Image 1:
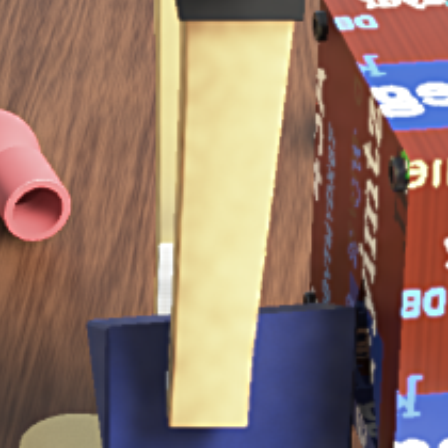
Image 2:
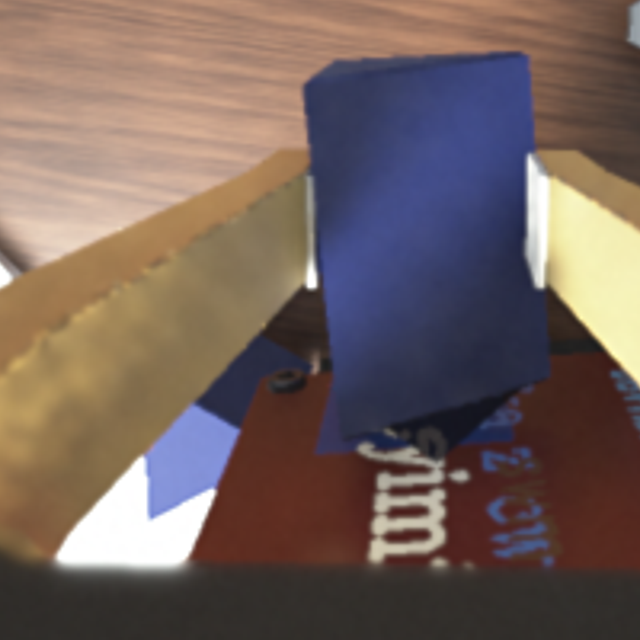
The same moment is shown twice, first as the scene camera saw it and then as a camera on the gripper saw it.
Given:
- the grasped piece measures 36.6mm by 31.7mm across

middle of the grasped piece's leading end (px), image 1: (344, 354)
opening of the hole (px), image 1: (359, 362)
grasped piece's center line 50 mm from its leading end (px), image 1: (110, 373)
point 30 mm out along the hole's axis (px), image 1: (221, 373)
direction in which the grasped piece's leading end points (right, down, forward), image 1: [0.99, -0.05, 0.15]
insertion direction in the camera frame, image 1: [0.99, -0.05, 0.14]
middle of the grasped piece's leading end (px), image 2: (418, 390)
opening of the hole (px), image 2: (435, 403)
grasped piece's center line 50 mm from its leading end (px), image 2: (389, 79)
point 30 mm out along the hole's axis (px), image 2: (419, 226)
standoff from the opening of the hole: 4 mm
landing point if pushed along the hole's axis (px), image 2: (420, 413)
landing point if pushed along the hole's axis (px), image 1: (363, 353)
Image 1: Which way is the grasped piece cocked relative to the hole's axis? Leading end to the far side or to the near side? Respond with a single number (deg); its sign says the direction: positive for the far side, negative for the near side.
0
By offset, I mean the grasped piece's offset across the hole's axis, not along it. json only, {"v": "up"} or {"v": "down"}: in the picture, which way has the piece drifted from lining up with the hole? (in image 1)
{"v": "up"}
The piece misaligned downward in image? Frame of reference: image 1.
No
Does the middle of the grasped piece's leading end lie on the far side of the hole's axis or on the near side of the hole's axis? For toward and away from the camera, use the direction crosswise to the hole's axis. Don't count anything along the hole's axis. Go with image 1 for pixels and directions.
near side
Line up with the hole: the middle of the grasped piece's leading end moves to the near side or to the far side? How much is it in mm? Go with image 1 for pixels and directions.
far side, 4 mm
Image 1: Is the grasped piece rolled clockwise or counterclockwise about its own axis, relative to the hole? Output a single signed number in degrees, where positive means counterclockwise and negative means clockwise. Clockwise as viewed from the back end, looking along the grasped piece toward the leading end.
-31
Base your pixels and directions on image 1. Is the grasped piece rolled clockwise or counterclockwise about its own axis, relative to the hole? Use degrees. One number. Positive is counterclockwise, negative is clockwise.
-31
